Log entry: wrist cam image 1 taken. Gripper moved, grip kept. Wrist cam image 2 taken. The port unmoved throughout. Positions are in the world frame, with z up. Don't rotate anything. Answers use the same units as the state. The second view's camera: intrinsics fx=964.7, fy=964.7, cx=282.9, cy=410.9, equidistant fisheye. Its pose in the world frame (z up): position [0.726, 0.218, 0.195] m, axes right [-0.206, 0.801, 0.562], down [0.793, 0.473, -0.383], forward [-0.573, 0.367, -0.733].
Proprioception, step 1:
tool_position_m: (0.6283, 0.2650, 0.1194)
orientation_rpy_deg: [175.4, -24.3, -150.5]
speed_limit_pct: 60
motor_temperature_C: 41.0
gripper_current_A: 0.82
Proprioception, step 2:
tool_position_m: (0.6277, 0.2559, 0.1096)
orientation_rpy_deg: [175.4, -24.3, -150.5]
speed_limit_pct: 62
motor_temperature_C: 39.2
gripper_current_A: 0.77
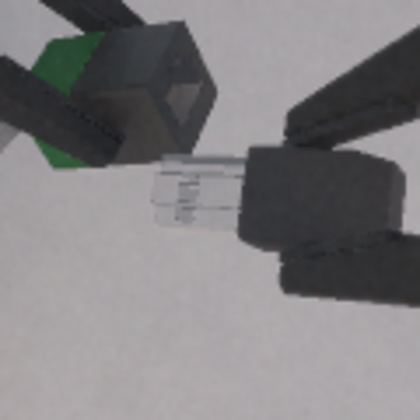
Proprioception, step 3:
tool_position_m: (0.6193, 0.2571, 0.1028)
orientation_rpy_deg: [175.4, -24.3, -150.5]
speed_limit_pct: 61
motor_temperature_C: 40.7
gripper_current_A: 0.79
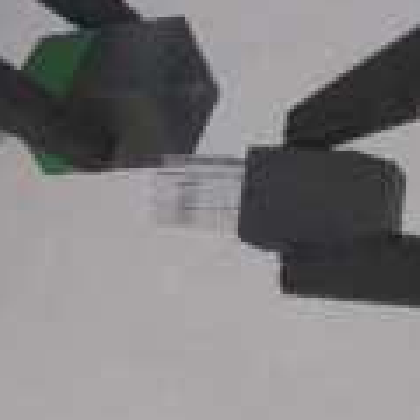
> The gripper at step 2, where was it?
(0.6277, 0.2559, 0.1096)

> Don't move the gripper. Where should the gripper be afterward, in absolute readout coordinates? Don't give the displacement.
(0.6193, 0.2571, 0.1028)

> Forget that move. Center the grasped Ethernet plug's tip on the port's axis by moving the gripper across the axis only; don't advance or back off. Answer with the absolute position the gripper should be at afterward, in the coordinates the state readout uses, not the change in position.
(0.6016, 0.2519, 0.1090)
